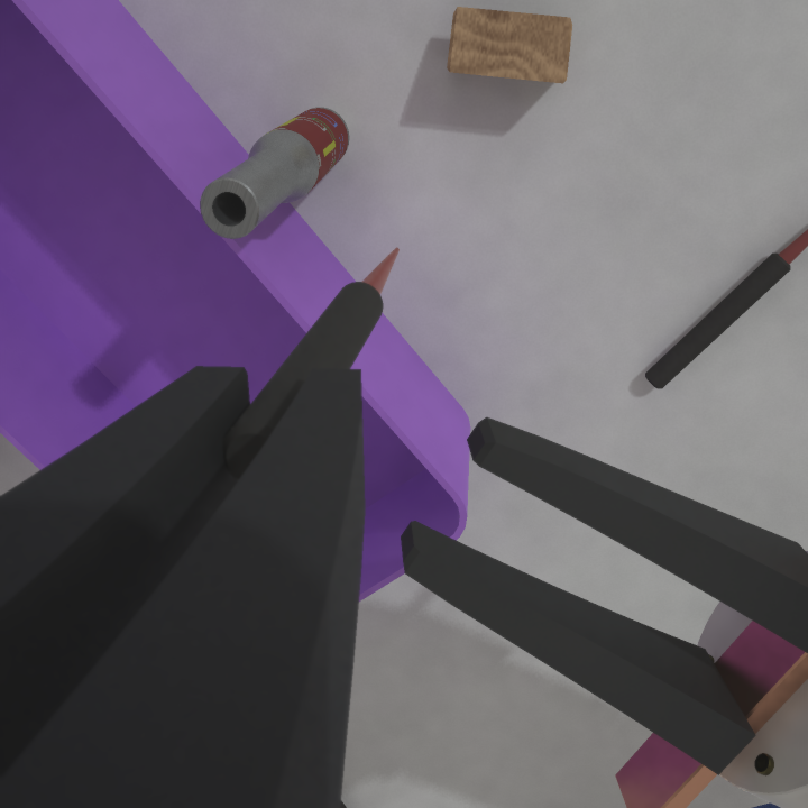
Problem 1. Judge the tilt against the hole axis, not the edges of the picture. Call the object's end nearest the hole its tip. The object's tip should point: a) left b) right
a
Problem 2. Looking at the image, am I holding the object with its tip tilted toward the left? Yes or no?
No
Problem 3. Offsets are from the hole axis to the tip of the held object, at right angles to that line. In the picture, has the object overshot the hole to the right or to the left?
It has overshot to the right.
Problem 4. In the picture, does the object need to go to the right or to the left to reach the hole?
It needs to go to the left.
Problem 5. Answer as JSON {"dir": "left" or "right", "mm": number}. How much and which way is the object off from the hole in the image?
{"dir": "right", "mm": 40.8}
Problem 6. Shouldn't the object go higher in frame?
Yes
